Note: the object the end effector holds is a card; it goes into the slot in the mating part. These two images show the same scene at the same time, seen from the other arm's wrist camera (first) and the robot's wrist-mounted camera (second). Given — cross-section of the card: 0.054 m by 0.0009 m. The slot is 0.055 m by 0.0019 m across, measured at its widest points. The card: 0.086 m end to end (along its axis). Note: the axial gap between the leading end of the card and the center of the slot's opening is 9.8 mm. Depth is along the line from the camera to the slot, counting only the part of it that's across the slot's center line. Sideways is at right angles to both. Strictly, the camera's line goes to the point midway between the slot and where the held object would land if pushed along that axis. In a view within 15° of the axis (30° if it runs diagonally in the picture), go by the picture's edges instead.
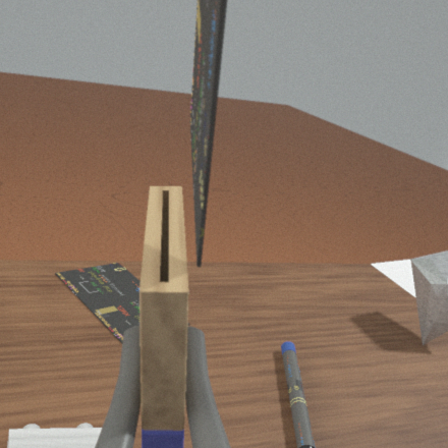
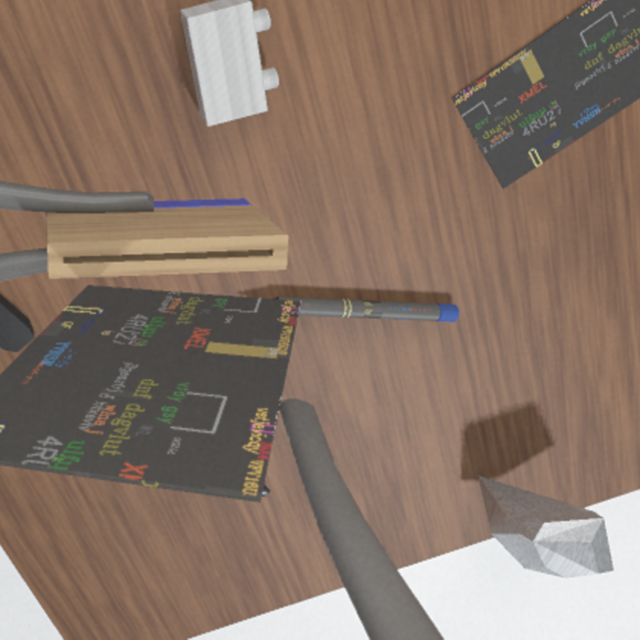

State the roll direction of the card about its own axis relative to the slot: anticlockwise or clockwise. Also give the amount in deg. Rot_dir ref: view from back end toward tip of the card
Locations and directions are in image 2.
anticlockwise, 0.4°
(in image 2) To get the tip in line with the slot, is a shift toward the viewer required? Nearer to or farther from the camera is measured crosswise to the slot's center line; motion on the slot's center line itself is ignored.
yes
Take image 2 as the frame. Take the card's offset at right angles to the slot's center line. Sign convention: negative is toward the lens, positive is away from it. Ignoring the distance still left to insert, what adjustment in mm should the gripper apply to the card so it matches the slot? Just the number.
-8.2
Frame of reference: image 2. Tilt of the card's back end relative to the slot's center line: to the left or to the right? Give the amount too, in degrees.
left, 19.0°
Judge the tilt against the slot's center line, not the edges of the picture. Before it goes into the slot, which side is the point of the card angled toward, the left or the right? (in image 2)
It's angled toward the right.
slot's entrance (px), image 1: (165, 227)
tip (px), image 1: (194, 184)
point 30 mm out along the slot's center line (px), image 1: (166, 103)
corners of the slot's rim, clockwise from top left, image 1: (162, 191), (168, 191), (168, 281), (159, 281)
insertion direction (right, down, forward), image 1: [0.00, 0.90, 0.43]
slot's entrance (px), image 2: (169, 256)
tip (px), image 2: (190, 294)
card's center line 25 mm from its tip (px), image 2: (169, 330)
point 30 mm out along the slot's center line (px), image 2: (189, 293)
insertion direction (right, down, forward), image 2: [-0.09, -0.31, 0.95]
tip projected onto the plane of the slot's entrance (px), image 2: (184, 282)
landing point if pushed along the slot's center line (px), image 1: (193, 221)
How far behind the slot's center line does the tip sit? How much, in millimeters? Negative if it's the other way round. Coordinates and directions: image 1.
4.2
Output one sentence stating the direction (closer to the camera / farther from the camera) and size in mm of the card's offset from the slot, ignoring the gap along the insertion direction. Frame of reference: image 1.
The card is 4.2 mm farther from the camera.
